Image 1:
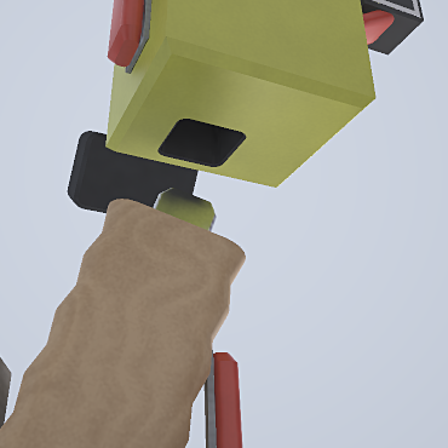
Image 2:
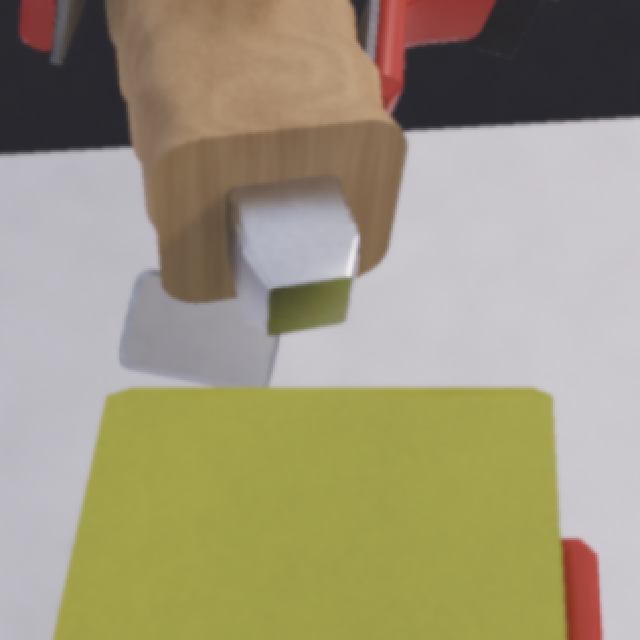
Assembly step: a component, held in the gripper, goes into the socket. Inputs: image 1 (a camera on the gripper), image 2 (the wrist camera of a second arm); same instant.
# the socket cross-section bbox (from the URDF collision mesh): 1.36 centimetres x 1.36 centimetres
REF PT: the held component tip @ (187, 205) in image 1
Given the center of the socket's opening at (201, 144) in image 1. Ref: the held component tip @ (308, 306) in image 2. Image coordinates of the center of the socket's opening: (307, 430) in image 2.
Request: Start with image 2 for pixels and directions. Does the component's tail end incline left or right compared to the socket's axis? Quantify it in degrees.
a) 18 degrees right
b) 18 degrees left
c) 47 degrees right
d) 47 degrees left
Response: b
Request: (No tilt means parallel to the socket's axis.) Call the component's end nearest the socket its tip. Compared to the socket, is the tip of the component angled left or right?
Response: Right.
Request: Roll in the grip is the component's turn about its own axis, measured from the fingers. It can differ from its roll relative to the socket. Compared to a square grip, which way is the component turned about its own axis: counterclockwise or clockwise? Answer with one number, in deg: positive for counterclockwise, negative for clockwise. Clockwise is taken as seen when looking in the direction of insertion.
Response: -12
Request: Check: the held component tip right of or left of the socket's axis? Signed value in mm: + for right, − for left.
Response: -1.0
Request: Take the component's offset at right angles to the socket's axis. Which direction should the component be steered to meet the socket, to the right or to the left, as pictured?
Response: It should be steered to the right.
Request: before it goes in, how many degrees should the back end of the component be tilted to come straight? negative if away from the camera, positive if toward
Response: +4°
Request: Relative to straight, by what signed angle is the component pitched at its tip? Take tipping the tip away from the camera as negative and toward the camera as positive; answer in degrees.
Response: +4°
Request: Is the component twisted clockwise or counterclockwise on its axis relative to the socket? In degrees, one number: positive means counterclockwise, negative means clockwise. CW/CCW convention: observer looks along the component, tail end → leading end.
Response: 11
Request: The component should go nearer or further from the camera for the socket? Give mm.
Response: Further, 6.7 mm.
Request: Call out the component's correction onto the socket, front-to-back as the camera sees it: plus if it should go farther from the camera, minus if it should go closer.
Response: +6.7 mm
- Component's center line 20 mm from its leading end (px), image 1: (153, 290)
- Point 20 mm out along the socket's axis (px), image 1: (199, 235)
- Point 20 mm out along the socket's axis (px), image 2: (322, 267)
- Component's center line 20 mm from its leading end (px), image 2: (266, 165)
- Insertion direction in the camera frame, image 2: [0.00, 0.83, -0.55]
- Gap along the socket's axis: 10.7 mm
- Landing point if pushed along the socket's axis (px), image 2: (299, 400)
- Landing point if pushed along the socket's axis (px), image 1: (189, 160)
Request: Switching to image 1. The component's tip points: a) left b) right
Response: b
